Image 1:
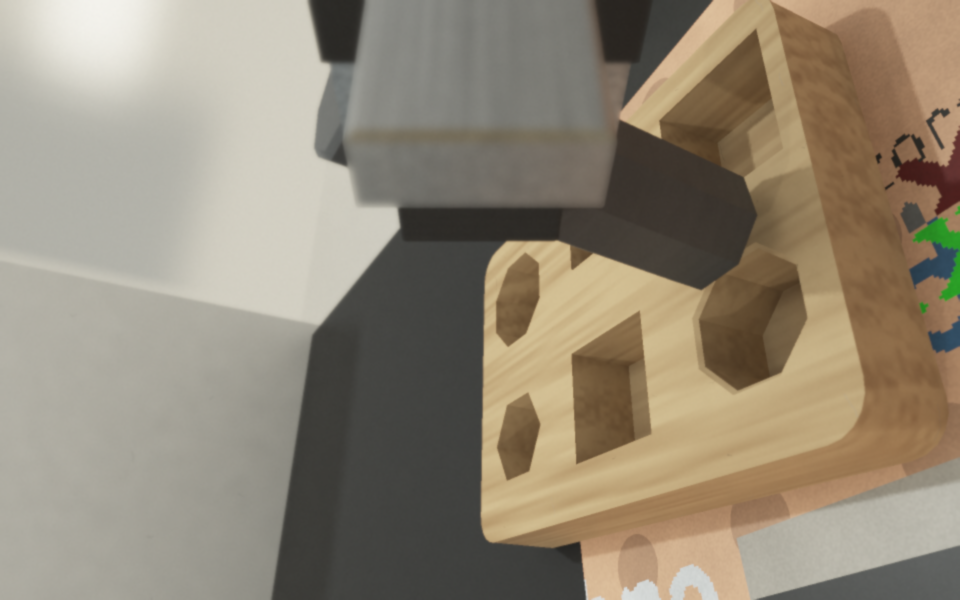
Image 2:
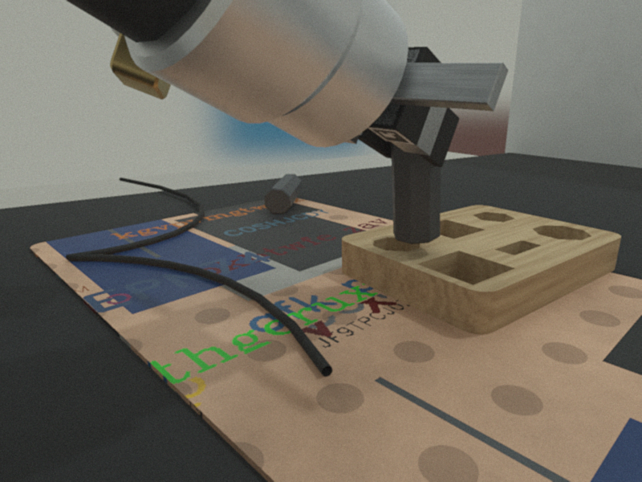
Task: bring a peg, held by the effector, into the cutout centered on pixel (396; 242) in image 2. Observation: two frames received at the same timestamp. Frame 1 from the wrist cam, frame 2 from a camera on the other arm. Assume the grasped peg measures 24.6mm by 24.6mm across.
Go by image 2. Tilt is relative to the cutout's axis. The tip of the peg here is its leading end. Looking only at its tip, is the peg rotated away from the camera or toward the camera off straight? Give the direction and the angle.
Away from the camera, 4°
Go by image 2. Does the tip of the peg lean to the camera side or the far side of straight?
It leans to the far side, by 4°.
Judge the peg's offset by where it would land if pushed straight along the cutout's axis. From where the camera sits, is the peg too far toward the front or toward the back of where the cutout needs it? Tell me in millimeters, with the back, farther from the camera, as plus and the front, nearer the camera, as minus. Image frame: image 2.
-13 mm
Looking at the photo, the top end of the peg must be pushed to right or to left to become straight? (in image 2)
right
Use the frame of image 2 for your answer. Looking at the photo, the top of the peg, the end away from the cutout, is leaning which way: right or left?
left
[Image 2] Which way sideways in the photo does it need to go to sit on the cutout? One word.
left
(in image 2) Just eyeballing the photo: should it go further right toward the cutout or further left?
It should go further left.
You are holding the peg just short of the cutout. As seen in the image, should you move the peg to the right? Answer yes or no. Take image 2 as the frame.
No
